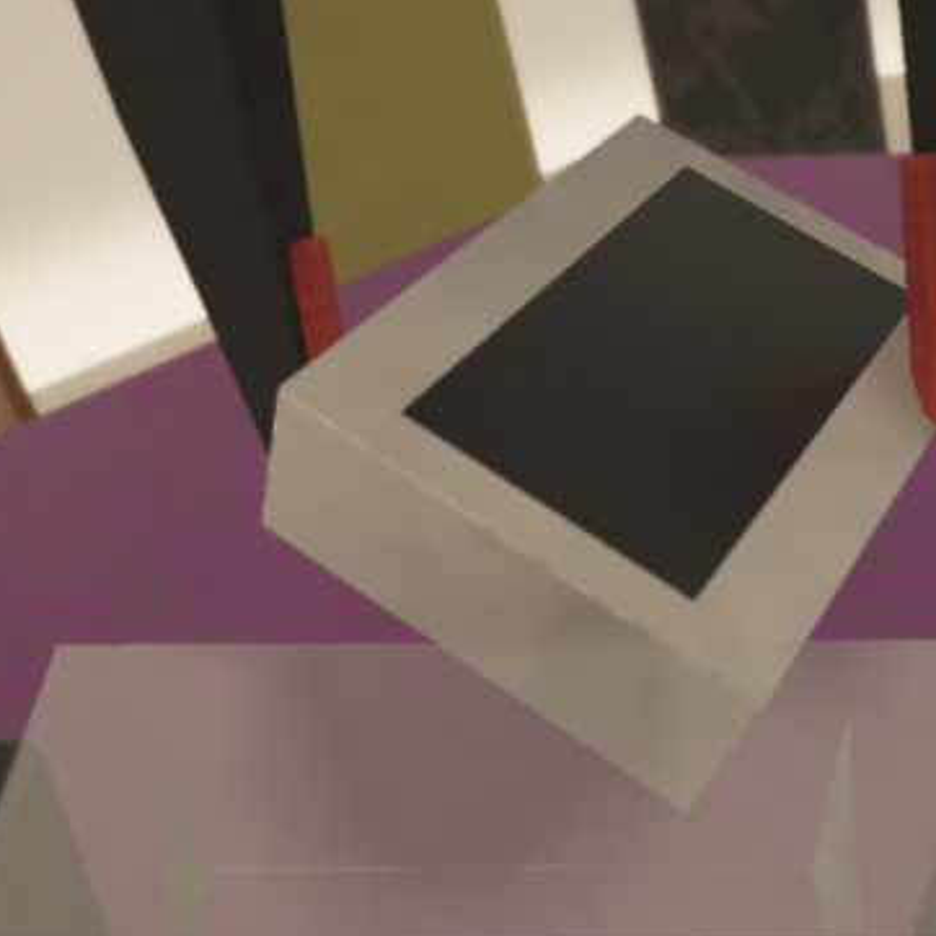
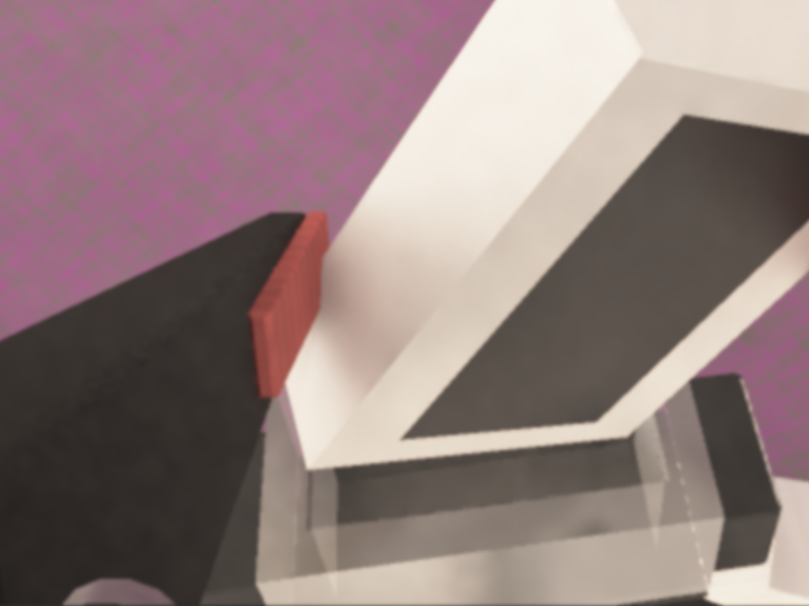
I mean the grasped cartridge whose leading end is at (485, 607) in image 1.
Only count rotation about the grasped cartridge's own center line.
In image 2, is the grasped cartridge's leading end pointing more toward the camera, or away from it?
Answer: away

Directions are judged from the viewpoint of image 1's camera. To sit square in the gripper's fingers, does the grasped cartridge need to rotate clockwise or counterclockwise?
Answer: counterclockwise
